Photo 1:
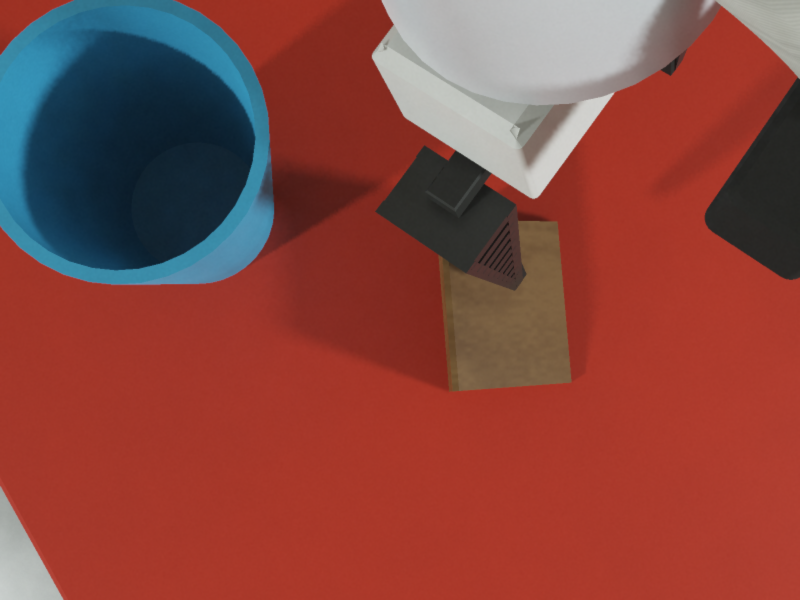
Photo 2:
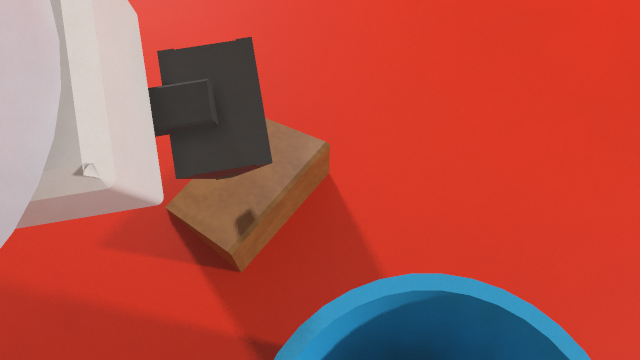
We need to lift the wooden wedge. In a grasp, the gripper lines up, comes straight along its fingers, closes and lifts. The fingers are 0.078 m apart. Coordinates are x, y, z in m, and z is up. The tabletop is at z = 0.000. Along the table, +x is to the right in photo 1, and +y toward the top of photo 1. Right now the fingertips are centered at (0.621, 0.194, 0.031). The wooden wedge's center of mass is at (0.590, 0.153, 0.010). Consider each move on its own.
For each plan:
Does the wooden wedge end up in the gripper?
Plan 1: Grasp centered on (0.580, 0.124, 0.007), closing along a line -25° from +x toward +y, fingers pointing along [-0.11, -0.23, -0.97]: No.
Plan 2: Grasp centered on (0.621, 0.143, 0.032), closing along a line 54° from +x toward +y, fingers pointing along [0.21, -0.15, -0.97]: No.
